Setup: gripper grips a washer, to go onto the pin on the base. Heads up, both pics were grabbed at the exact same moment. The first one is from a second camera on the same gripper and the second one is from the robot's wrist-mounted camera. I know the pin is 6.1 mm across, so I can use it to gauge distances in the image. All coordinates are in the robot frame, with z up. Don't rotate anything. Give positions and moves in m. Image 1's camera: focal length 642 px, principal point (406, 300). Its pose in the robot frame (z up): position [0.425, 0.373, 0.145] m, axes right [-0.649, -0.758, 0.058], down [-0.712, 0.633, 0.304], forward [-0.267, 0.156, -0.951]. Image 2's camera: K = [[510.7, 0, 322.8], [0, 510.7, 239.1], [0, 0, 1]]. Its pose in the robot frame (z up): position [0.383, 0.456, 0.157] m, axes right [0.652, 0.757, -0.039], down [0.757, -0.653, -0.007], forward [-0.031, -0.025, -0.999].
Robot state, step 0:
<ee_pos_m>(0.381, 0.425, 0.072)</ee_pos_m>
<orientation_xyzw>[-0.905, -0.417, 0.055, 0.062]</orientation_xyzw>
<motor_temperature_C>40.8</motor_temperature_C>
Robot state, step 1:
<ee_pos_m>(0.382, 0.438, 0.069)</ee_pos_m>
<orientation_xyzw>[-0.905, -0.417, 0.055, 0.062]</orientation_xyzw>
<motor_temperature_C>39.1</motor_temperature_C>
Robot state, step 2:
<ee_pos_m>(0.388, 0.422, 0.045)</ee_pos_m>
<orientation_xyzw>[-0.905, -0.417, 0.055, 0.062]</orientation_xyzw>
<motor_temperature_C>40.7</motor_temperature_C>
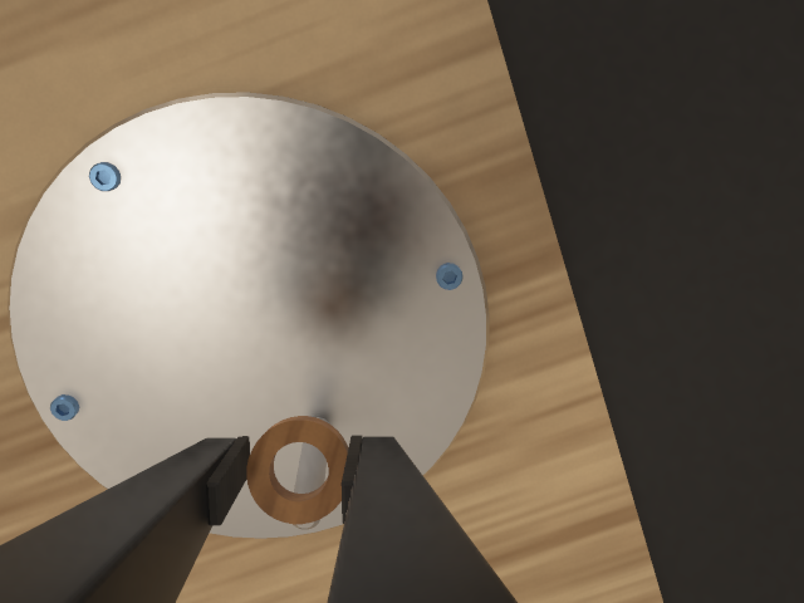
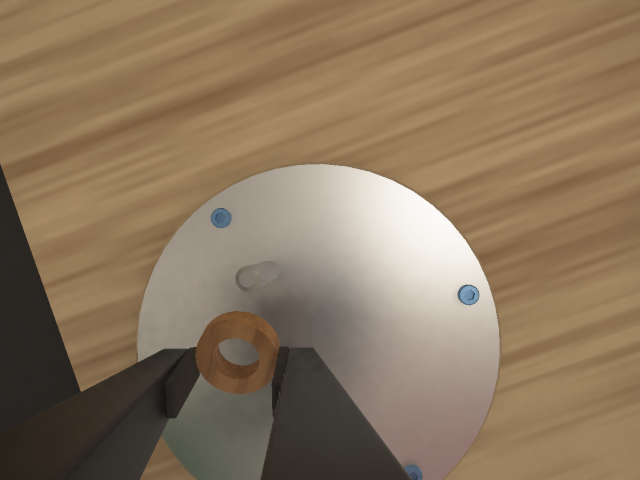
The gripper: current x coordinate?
0.388
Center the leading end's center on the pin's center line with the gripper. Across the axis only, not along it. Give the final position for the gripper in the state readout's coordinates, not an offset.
(0.377, 0.432, 0.045)
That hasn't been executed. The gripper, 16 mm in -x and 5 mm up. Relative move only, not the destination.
(-0.016, 0.000, 0.005)
